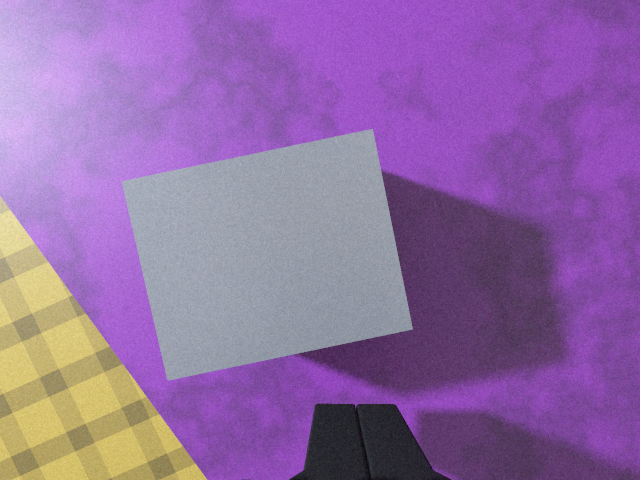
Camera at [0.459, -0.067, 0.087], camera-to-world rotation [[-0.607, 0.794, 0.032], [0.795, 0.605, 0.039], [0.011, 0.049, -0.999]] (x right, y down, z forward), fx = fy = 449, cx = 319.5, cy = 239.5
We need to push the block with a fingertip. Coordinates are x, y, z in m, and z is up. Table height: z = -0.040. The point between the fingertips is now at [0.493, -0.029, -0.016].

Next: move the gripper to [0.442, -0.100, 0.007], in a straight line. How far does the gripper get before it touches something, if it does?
About 0.019 m

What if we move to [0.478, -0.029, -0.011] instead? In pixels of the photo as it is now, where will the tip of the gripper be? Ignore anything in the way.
[400, 389]
